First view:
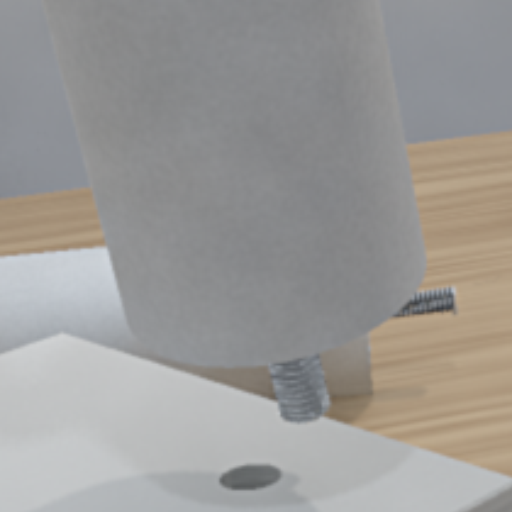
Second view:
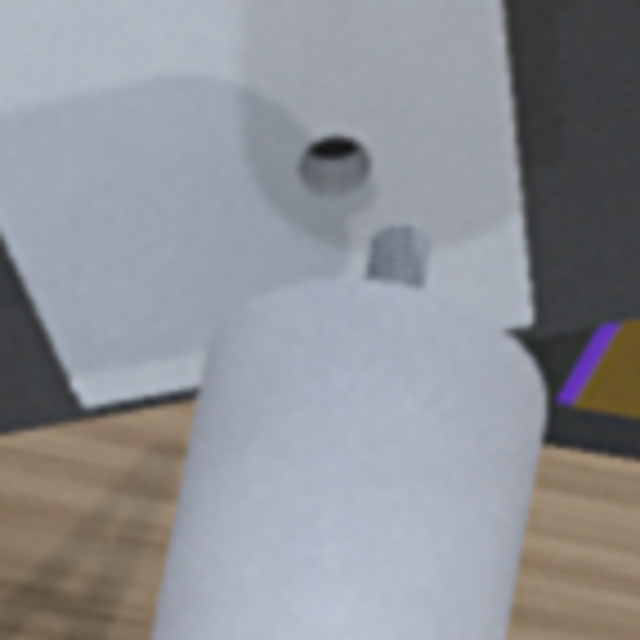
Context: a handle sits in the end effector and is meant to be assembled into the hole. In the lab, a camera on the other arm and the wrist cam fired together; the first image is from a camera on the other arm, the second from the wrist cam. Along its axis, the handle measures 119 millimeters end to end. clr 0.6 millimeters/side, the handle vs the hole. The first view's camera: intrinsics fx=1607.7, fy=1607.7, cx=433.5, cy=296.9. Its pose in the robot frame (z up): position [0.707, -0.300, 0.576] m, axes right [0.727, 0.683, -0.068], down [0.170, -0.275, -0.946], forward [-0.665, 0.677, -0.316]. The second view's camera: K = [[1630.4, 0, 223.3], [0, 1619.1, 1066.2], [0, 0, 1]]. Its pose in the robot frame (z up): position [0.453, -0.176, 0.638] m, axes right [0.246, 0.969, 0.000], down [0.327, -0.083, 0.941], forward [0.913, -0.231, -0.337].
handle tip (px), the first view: (304, 409)
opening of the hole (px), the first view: (250, 477)
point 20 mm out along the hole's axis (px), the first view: (232, 311)
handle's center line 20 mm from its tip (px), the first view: (271, 258)
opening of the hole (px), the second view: (334, 167)
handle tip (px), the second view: (402, 241)
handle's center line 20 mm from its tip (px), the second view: (368, 421)
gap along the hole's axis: 7.2 mm
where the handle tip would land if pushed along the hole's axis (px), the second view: (399, 186)
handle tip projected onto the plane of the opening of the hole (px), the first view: (310, 467)
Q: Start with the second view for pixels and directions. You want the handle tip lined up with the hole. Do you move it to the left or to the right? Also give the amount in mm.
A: 6.3 mm left
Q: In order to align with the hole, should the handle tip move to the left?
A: yes
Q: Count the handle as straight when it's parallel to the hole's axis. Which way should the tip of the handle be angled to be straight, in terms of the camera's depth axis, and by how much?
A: Away from the camera, 7.3°
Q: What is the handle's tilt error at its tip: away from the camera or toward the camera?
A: The tip is off by 7.3° toward the camera.
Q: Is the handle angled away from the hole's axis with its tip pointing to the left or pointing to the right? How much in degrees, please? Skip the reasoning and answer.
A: 11.4° right
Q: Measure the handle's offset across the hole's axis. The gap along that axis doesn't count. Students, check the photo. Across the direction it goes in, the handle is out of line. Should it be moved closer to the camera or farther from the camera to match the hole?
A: Closer
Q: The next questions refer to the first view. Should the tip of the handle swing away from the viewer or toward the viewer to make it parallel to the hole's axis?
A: toward
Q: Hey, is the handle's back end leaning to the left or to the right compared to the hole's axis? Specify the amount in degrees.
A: 5.9° left
